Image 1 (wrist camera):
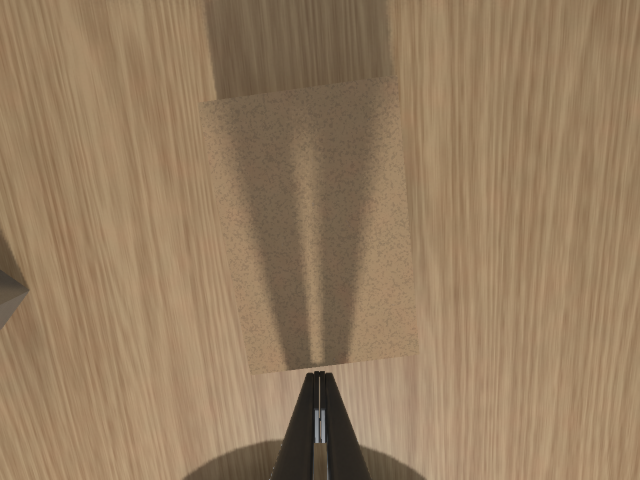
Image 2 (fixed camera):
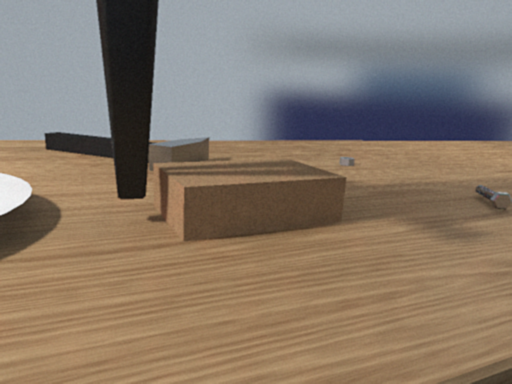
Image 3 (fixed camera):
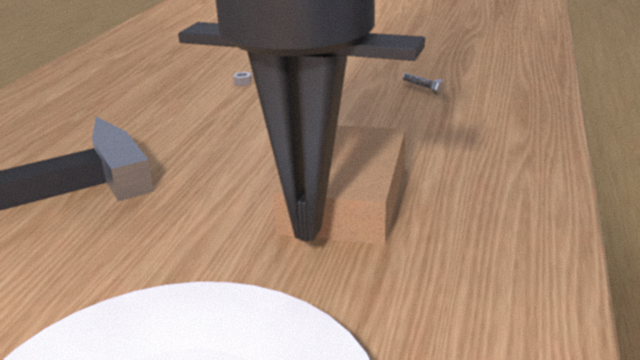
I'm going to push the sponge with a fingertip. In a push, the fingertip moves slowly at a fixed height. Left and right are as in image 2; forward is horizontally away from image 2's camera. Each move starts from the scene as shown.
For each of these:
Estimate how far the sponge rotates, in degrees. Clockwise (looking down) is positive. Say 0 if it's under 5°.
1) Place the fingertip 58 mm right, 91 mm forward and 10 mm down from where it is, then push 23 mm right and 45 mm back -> 19
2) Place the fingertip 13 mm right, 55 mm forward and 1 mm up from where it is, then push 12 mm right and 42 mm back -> -25
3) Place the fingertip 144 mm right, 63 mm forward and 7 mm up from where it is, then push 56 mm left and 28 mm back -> 0
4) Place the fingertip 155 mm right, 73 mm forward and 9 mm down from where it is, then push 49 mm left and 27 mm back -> 0
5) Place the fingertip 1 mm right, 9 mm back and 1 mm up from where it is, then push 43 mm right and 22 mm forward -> 0
